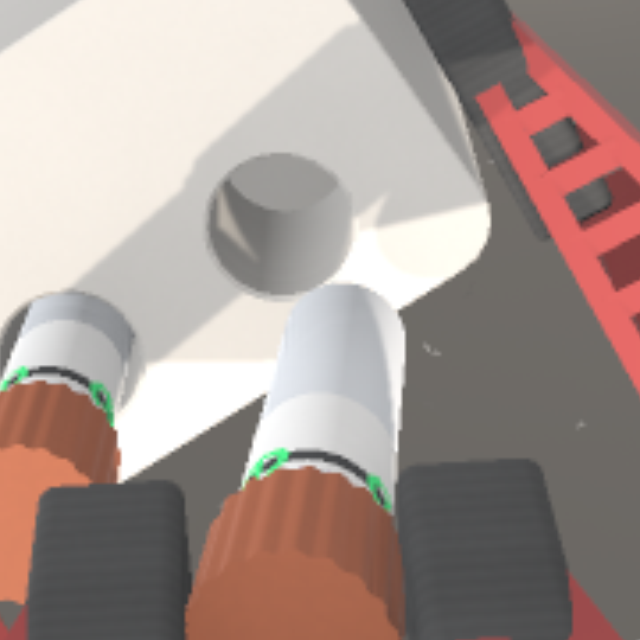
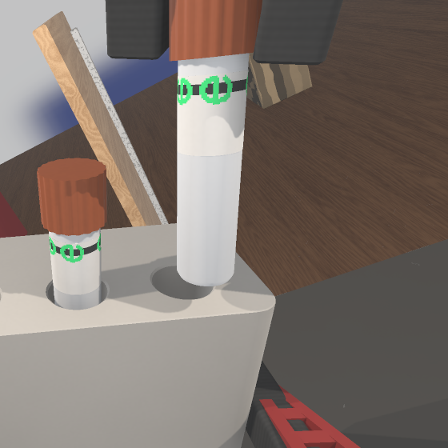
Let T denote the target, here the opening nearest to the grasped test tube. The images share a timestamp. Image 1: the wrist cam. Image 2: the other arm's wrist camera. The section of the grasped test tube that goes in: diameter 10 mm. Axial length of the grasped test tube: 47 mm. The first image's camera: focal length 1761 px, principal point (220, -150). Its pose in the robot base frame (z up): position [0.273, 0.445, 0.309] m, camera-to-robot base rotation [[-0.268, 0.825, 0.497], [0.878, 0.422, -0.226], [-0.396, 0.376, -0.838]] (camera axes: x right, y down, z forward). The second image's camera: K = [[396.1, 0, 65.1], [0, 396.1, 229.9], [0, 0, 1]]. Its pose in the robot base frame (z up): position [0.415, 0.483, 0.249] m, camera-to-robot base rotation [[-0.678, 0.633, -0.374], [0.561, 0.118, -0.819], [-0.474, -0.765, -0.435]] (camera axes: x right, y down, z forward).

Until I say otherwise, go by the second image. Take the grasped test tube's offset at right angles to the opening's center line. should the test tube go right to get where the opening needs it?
no
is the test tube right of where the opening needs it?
yes
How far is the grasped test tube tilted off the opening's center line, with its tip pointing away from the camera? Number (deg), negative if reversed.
-4
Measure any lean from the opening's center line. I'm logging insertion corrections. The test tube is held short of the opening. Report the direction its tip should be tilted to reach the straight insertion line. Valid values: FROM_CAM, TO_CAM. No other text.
FROM_CAM
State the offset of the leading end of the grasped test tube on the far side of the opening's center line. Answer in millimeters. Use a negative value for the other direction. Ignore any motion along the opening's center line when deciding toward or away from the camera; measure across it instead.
-7.5
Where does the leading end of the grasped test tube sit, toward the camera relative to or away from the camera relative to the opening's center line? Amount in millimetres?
7.5 mm toward
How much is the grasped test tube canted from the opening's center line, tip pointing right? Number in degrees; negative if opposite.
+4
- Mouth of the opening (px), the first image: (281, 228)
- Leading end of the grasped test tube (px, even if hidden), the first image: (345, 337)
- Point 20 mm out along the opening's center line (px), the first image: (277, 326)
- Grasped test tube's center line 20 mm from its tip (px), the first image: (327, 442)
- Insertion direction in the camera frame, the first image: [0.05, -0.16, 0.99]
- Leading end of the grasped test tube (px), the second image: (204, 273)
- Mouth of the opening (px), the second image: (182, 280)
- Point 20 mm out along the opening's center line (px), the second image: (190, 192)
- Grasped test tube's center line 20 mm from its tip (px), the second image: (208, 168)
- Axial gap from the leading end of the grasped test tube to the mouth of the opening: 7.2 mm
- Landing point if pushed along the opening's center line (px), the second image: (200, 304)
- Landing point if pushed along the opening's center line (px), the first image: (343, 301)
